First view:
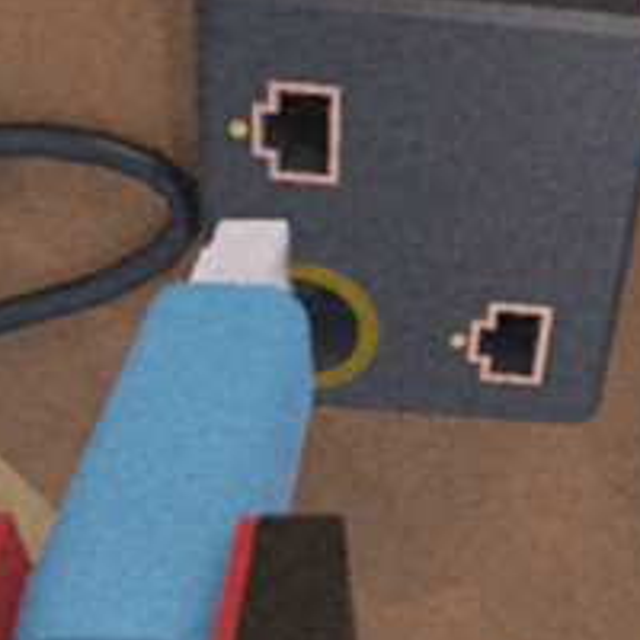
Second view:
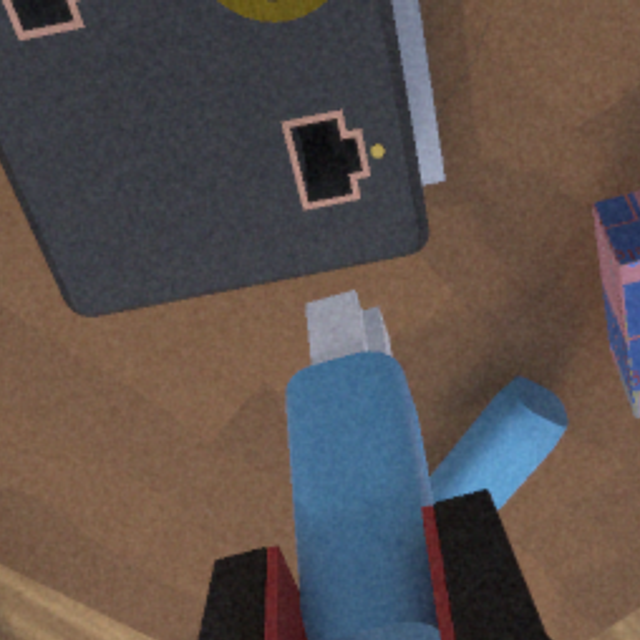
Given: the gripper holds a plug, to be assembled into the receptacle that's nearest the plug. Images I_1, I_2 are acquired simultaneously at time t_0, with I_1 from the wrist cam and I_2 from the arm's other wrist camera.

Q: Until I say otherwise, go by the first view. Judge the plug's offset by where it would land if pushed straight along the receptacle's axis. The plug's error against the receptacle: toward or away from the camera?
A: Toward
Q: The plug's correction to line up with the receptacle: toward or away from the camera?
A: Away
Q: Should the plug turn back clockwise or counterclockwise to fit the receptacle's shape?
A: clockwise
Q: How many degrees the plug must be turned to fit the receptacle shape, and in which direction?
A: 5° clockwise
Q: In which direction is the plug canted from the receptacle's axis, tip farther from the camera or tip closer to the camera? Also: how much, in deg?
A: farther, 2 degrees
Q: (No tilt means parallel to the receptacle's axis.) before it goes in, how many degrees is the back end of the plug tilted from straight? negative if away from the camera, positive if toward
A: +2°
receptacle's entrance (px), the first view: (304, 133)
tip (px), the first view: (259, 269)
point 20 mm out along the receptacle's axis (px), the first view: (284, 209)
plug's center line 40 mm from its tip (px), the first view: (174, 539)
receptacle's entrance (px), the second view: (322, 161)
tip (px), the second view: (343, 331)
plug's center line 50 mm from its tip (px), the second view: (381, 625)
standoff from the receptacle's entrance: 39.4 mm
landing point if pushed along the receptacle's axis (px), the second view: (328, 186)
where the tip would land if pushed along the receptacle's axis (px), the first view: (304, 105)
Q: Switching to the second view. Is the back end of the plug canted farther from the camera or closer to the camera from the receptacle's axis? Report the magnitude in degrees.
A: farther, 2 degrees
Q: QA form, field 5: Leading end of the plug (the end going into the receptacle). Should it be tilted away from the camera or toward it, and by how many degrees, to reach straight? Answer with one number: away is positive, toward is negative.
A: 2°
